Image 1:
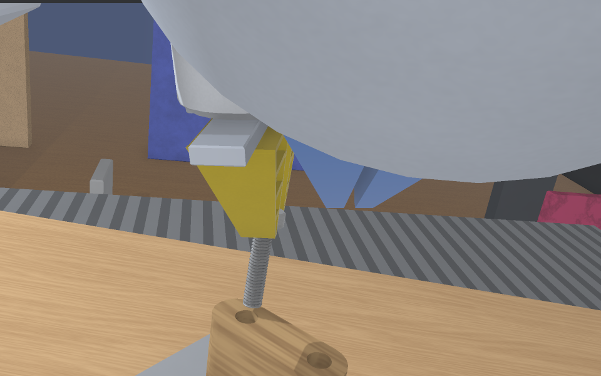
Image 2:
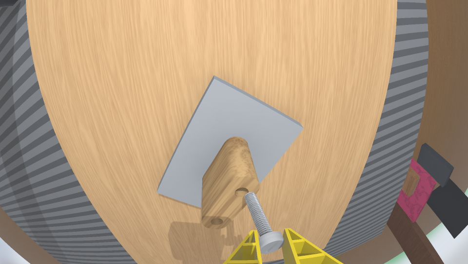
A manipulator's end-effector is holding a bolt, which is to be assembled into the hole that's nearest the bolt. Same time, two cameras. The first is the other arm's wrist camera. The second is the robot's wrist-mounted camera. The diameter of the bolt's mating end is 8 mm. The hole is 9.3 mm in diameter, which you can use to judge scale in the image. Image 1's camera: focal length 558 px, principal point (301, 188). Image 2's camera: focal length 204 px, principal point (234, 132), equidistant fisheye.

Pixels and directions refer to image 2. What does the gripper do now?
Swing the bolt's back end 8° left, pivoting on its leading end. Shift the bolt 5 mm left and 2 mm closer to the camera. Then push it straight in.
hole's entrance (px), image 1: (246, 316)
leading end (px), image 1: (252, 304)
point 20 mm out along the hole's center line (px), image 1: (252, 273)
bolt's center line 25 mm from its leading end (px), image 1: (261, 246)
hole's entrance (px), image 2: (241, 192)
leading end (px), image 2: (249, 195)
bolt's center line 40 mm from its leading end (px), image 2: (271, 246)
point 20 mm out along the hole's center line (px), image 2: (246, 216)
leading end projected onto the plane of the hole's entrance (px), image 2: (249, 192)
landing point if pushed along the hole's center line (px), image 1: (251, 310)
